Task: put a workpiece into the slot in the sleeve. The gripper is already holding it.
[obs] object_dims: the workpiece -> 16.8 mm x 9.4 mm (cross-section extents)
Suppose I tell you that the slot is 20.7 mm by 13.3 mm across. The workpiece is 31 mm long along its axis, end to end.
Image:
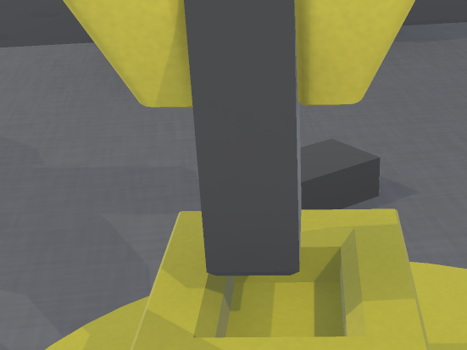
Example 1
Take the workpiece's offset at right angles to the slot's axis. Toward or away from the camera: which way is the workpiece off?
Away from the camera

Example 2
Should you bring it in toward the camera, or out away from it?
In toward the camera

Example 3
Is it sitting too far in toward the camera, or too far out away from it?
Too far out away from it

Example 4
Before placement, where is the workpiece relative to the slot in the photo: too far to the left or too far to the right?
It's too far to the left.
